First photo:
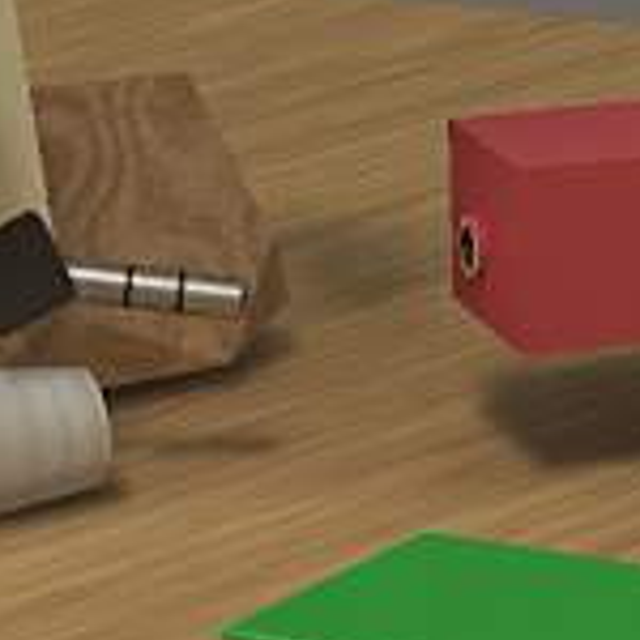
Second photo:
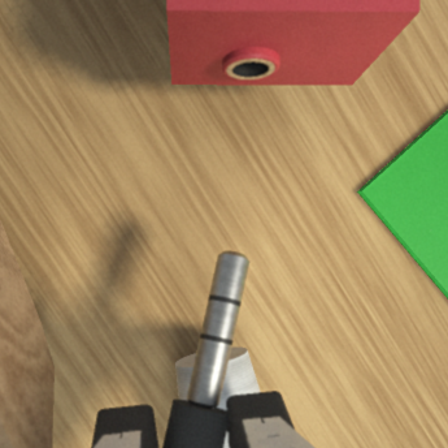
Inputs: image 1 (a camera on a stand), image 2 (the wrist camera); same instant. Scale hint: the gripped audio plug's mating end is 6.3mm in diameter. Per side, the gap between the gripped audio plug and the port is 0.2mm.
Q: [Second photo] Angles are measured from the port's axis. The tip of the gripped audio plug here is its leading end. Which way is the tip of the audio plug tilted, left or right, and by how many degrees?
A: Right, 12 degrees

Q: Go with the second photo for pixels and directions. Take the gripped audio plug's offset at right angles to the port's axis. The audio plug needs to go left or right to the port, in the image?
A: Right

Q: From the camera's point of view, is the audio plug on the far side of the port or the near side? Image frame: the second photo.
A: The far side

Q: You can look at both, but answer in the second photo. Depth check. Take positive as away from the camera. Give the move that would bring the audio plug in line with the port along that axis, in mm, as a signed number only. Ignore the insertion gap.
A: -4

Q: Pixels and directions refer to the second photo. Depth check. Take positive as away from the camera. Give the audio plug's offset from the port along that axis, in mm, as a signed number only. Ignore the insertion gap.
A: +4

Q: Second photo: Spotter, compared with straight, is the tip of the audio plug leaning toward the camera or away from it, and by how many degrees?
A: Away from the camera, 11°
